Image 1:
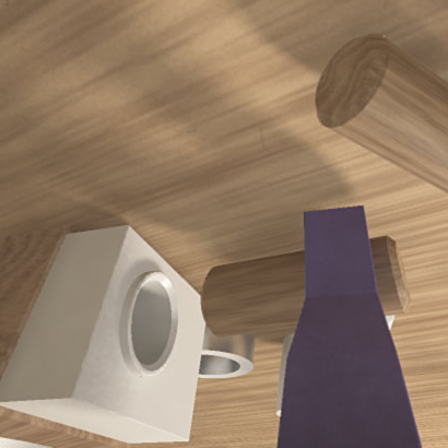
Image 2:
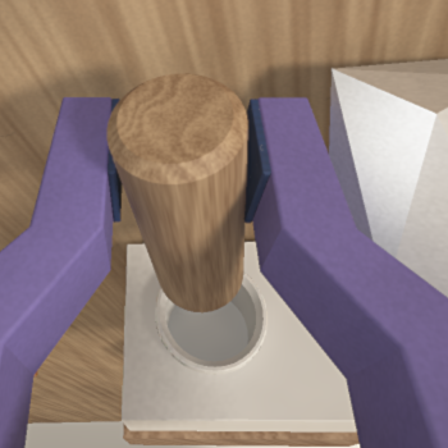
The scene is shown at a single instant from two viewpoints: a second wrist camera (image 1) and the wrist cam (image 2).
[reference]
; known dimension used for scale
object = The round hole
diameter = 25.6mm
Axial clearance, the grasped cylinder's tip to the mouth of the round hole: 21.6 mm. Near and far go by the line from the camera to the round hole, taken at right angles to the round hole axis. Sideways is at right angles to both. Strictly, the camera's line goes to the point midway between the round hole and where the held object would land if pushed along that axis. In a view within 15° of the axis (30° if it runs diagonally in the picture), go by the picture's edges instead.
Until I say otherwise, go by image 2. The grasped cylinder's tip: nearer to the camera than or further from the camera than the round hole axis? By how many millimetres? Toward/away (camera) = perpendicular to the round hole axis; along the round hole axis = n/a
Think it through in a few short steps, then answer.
Image 2: leading end at (200, 271), round hole at (210, 310)
Image 1: leading end at (214, 301), round hole at (157, 320)
Let g be the gap along the axis, d the offset away from image 2's camera, and s the offset to the right in image 2
s ≈ -3.9 mm
In image 2 it looks 8.4 mm out along the axis: 0.3 g + 0.95 d + 0.04 s = 8.4
In image 1 it looks 17.5 mm out along the axis: 0.86 g + 0.27 d + 0.43 s = 17.5
Solving: g = 21.6 mm, d = 2.2 mm
Answer: Further, 2.2 mm
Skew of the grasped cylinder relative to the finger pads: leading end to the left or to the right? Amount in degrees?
Right, 9 degrees
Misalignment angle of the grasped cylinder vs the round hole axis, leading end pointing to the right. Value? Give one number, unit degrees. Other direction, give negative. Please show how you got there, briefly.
Leading end at (200, 271)
50 mm back along its center line: (181, 157)
If it were straight, that would be at (210, 155)
The difference has a component of 28.5 px to the left
At about 6.14 px/mm, that's 28.5 / 6.14 = 4.6 mm
Its tail end leans asin(4.6 / 50) = 5° that way, so its leading end points to the right
Answer: 5
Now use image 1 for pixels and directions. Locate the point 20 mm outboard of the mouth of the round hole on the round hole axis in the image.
(212, 314)
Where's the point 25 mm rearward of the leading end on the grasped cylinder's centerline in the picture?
(286, 289)
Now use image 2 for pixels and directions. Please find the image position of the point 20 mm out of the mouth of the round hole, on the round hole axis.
(214, 285)
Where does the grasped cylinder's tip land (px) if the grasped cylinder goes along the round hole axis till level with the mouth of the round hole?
(197, 300)
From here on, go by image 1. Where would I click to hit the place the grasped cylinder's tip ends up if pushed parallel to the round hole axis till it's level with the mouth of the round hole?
(154, 307)
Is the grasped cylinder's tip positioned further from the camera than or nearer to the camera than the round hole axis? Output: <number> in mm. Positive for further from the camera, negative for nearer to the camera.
-2.0
